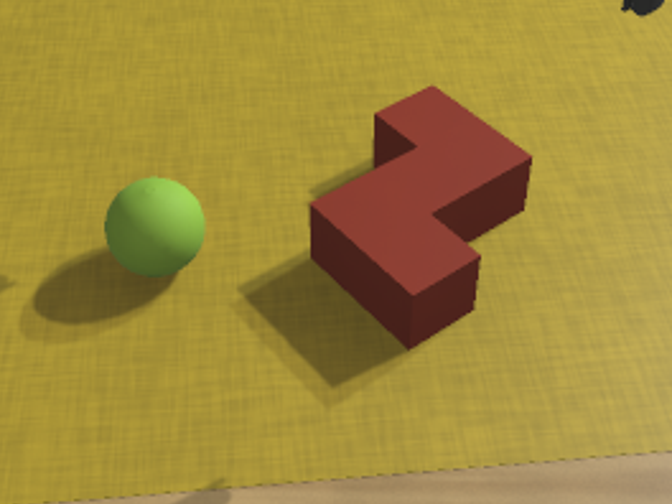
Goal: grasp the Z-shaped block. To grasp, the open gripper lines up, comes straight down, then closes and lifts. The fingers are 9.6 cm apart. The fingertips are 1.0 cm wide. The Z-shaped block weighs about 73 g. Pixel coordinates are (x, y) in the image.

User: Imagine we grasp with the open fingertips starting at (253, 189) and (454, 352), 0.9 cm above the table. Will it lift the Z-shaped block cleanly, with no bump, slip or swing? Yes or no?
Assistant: Yes
